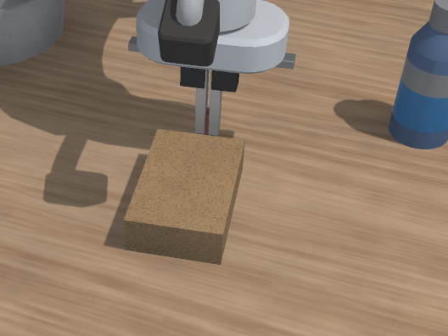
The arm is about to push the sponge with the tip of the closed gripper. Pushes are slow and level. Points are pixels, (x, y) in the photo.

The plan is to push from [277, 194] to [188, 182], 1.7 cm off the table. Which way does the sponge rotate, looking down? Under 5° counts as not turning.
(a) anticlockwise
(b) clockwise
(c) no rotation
a
